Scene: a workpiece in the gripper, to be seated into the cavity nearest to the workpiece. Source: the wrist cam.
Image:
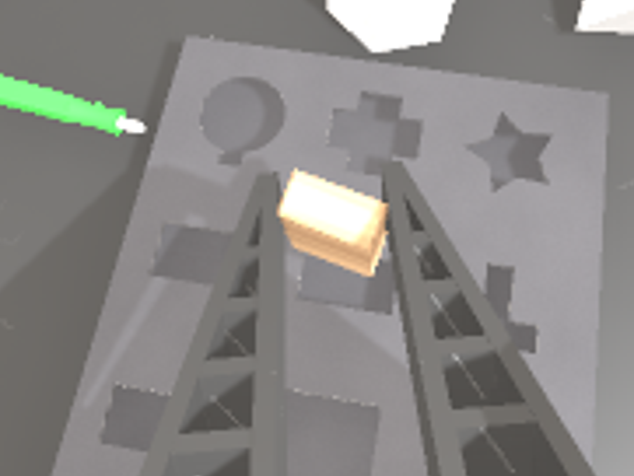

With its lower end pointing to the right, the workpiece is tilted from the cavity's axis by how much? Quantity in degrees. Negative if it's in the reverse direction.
1

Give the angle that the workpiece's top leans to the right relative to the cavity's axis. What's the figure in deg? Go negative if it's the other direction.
-1

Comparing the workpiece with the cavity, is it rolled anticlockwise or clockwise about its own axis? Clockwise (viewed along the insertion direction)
Clockwise

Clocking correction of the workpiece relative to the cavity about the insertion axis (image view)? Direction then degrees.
CCW 12 deg

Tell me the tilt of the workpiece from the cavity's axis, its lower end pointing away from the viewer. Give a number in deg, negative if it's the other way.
9

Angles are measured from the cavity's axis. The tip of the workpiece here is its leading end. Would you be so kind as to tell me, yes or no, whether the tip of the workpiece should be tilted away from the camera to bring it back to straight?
No

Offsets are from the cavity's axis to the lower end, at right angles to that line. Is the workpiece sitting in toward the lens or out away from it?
out

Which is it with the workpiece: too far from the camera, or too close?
Too far from the camera, 3.3 mm.

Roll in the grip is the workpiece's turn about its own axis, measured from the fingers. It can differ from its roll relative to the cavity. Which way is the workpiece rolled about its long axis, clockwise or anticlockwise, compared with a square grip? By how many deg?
Clockwise, 27 deg
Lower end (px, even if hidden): (339, 244)
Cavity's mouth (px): (348, 279)
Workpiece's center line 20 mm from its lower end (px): (336, 229)
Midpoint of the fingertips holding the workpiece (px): (331, 192)
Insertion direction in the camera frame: [0.04, 0.43, 0.90]
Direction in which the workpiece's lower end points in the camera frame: [0.05, 0.28, 0.96]

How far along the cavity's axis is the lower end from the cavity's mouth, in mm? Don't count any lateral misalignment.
Can't tell exactly from this far: about 13 to 36 mm. A closer look would help.
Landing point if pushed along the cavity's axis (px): (341, 268)
